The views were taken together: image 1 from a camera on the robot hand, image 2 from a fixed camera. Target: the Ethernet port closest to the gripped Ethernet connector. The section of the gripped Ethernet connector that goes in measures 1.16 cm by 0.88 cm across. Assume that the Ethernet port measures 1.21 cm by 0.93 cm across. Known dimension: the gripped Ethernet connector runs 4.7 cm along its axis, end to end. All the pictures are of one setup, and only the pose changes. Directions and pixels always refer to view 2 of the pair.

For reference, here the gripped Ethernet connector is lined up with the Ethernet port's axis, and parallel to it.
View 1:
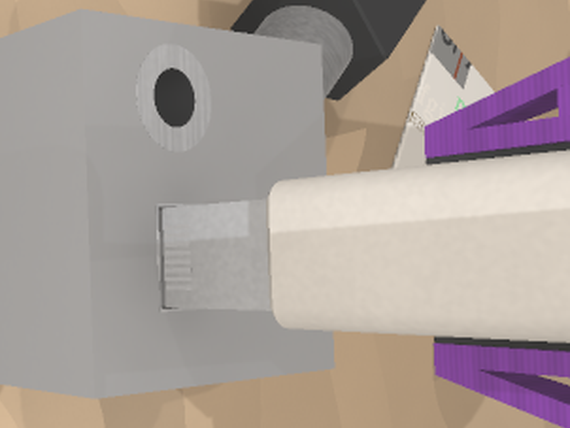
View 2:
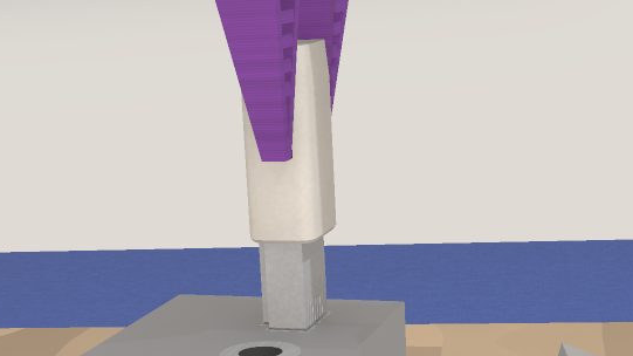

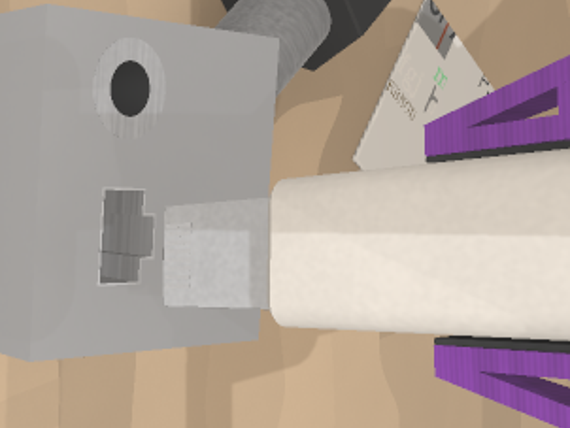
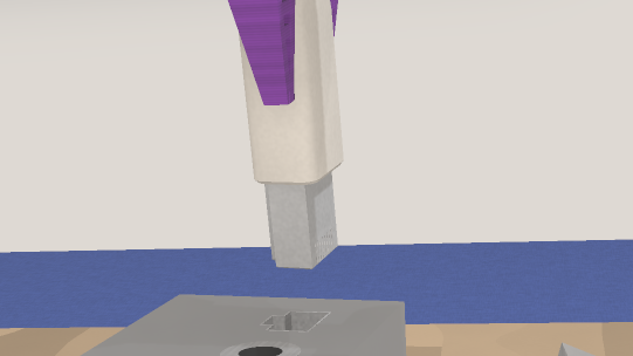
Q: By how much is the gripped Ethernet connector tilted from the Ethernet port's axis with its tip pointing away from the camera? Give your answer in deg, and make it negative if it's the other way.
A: +7
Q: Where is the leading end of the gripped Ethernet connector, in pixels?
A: (307, 257)
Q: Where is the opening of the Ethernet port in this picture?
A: (298, 321)
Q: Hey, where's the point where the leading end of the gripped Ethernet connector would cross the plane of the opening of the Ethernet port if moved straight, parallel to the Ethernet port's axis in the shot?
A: (310, 319)
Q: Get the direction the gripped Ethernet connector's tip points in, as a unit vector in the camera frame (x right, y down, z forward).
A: [0.10, 0.93, 0.36]

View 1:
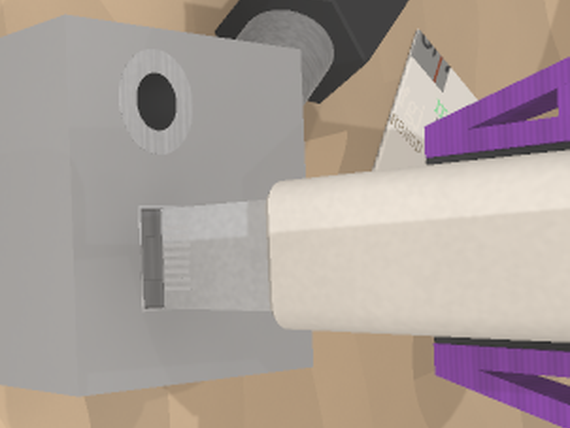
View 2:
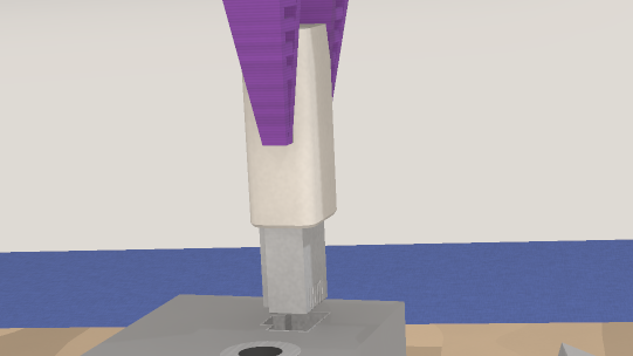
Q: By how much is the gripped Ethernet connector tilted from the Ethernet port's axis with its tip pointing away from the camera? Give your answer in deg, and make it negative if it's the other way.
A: 0
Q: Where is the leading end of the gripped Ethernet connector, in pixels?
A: (298, 305)
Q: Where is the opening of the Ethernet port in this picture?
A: (298, 321)
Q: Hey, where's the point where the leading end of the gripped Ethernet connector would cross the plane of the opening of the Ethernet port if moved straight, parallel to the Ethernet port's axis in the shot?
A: (299, 321)
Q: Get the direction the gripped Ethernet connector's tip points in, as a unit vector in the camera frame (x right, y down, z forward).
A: [0.06, 0.96, 0.26]

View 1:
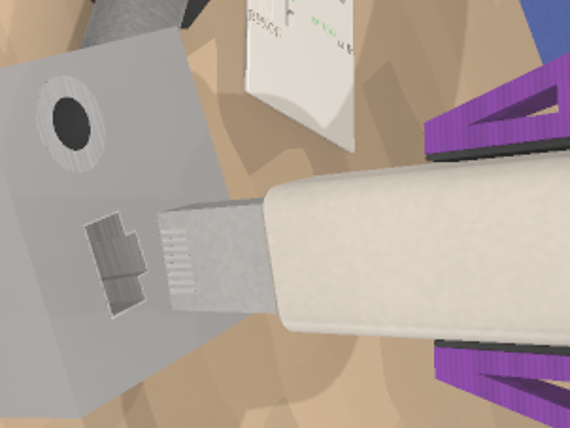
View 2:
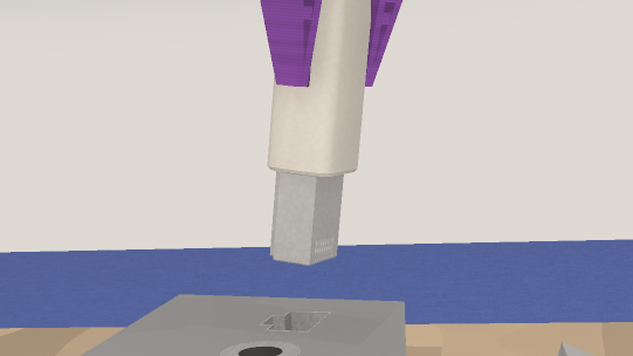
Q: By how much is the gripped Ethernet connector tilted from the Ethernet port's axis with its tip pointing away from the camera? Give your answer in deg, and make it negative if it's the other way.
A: -2
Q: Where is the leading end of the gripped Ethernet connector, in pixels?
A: (305, 259)
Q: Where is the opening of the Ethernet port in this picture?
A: (298, 321)
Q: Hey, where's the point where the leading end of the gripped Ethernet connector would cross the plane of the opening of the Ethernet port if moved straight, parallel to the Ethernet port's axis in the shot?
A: (308, 321)
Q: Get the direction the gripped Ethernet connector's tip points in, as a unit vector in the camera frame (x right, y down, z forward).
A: [-0.08, 0.97, 0.21]

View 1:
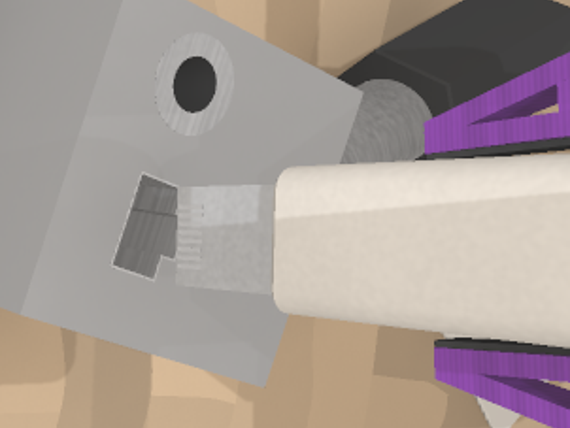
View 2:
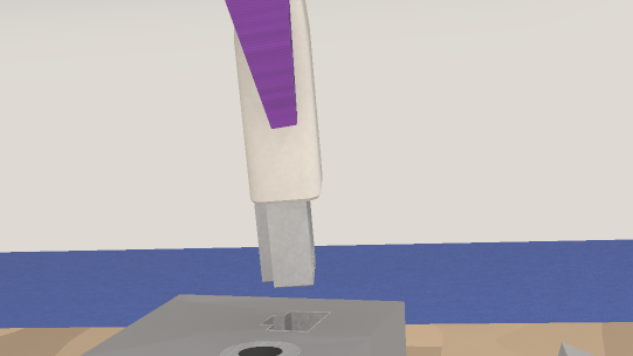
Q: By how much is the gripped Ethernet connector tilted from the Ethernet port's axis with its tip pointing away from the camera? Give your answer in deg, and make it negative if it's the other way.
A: +6
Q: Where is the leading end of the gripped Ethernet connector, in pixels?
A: (295, 275)
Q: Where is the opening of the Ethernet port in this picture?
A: (298, 321)
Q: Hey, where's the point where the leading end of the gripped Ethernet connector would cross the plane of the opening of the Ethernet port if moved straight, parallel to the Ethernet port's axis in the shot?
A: (298, 321)
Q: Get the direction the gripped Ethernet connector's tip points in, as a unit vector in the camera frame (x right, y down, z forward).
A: [0.10, 0.93, 0.35]

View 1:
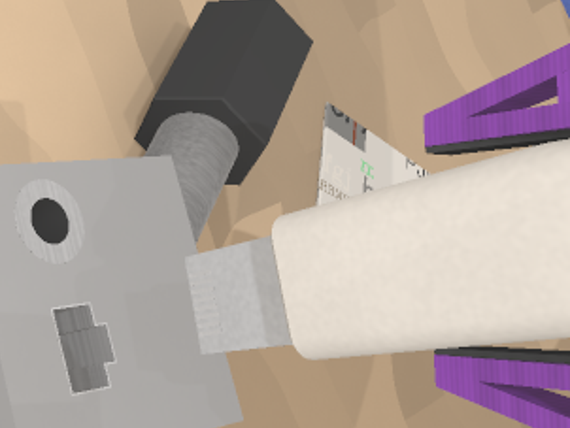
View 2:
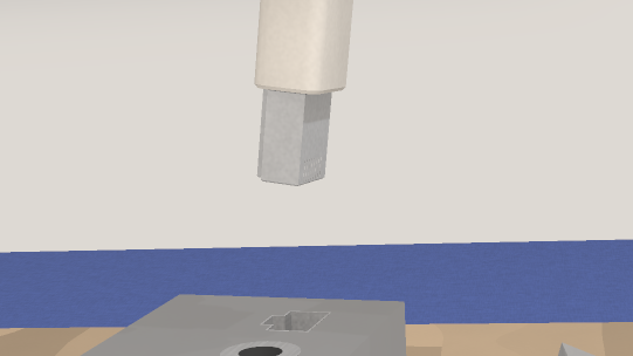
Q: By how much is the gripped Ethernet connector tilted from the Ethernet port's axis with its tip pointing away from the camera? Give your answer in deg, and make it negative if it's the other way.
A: 0
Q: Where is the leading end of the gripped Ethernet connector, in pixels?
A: (293, 179)
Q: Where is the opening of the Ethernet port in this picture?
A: (298, 321)
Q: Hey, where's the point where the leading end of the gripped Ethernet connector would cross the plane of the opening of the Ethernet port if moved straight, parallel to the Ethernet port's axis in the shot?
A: (301, 324)
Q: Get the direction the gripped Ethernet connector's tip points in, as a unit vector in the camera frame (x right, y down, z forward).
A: [-0.07, 0.96, 0.25]
